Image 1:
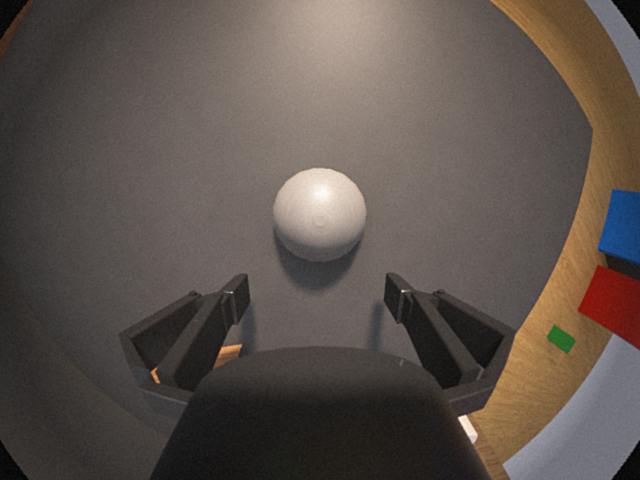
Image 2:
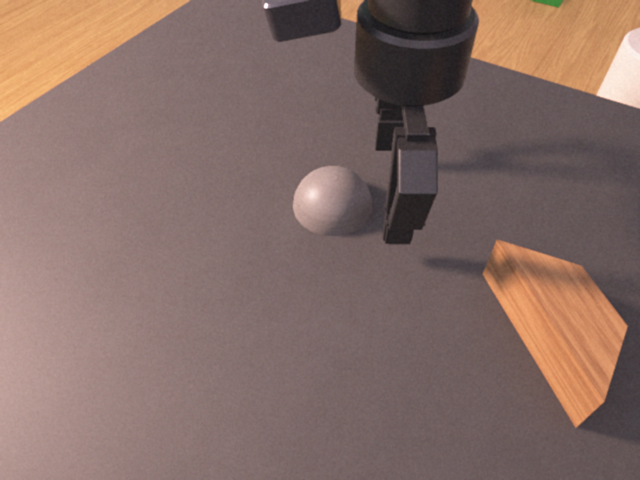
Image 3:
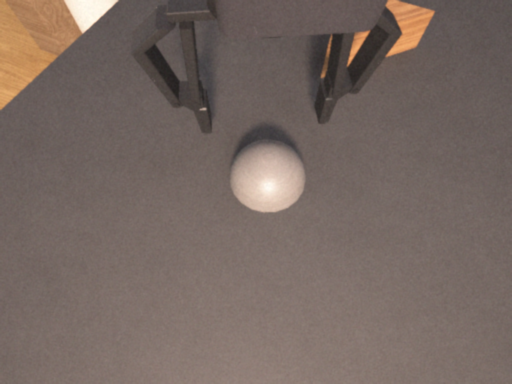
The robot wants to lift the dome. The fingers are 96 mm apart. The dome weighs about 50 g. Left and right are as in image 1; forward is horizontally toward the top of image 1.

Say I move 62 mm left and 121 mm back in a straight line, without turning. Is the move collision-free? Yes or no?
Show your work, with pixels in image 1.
Path of the gripper's tip: (317, 289) to (253, 399)
Height above the table: 22 mm to 22 mm
After 67 mm, a finger hits the trapezoidal block at (217, 376).
Answer: No
